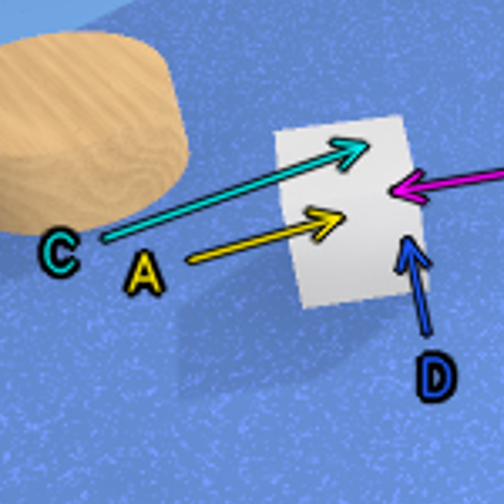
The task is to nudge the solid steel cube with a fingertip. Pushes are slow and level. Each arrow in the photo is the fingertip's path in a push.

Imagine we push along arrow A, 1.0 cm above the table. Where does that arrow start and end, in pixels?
From (190, 260) to (338, 217)

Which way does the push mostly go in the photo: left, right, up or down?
right

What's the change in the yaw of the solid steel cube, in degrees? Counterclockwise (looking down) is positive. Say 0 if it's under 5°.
-18
